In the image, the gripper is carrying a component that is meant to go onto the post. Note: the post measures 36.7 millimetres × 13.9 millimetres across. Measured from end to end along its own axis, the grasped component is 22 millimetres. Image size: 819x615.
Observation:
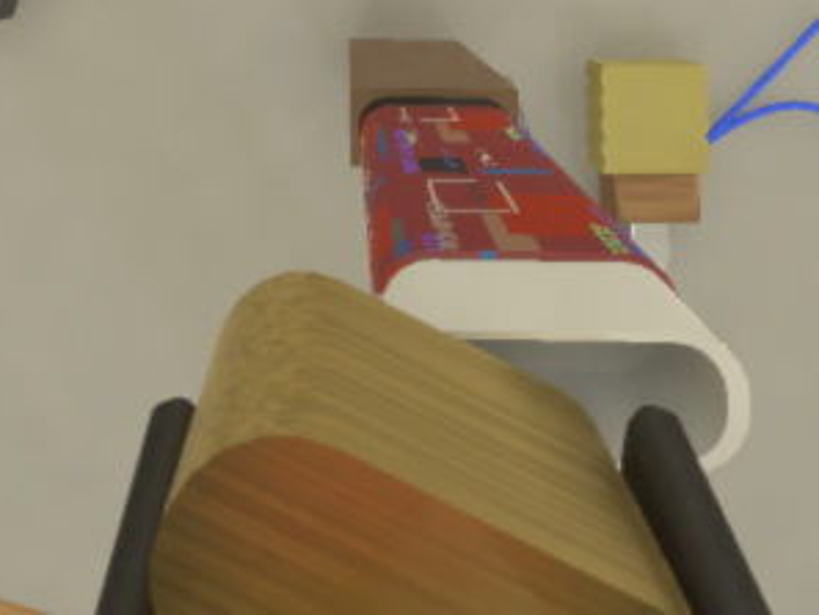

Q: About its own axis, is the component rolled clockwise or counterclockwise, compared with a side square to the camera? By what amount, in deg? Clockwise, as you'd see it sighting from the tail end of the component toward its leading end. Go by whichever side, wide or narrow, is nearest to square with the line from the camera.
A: 33° clockwise
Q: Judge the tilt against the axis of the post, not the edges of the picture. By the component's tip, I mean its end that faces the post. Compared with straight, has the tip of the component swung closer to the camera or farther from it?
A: closer
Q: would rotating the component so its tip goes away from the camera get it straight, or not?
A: yes
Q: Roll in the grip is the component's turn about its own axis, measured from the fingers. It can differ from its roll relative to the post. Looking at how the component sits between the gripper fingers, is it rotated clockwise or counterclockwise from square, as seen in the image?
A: Clockwise
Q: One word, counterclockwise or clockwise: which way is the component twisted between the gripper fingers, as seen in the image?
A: clockwise
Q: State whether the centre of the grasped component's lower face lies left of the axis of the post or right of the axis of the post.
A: Left
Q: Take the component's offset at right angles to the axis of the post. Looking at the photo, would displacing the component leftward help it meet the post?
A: No
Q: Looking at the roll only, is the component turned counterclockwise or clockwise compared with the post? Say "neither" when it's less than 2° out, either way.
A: Clockwise
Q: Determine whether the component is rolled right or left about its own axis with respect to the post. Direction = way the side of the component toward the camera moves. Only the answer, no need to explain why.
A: Right
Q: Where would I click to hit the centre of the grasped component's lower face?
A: (407, 414)
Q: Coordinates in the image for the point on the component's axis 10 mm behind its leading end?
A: (418, 498)
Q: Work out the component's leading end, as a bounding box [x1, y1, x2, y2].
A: [213, 270, 604, 559]
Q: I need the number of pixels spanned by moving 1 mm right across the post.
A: 9.8
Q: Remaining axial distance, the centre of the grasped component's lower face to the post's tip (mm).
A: 1 mm
